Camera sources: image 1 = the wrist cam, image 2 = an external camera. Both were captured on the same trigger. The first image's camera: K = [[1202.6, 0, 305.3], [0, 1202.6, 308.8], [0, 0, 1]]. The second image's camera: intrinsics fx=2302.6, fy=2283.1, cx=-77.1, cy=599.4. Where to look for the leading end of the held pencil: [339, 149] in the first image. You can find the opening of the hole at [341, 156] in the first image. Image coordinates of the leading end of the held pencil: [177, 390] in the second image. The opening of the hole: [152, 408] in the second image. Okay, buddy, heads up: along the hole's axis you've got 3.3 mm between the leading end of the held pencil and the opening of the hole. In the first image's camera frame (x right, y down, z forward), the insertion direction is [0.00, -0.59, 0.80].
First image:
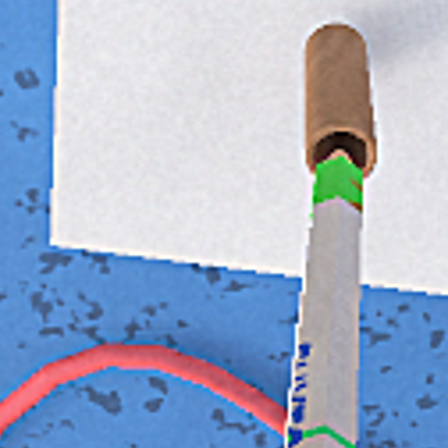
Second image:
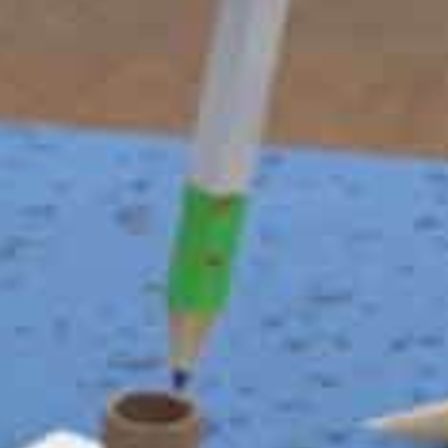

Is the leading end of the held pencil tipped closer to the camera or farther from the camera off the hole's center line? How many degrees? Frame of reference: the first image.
6° farther

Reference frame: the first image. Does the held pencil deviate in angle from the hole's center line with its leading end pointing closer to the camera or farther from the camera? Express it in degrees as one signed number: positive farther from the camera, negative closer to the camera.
6

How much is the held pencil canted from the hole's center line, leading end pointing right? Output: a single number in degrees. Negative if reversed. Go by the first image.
3

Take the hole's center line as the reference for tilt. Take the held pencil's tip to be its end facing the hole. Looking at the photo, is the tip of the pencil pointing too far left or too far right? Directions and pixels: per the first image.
It's pointing too far right.

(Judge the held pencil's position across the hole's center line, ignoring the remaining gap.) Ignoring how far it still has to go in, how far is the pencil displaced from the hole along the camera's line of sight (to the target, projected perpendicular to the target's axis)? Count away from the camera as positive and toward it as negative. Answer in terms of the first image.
-3.2 mm

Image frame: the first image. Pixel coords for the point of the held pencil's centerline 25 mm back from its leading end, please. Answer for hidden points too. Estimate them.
[335, 212]

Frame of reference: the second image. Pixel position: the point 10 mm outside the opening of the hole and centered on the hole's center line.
[156, 338]

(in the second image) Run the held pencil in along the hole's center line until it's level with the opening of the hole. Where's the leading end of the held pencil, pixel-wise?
[176, 413]

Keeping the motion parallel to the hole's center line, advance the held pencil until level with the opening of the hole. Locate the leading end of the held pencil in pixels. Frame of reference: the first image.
[339, 140]

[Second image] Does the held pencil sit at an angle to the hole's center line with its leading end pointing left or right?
Left

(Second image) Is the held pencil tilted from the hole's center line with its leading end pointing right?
No
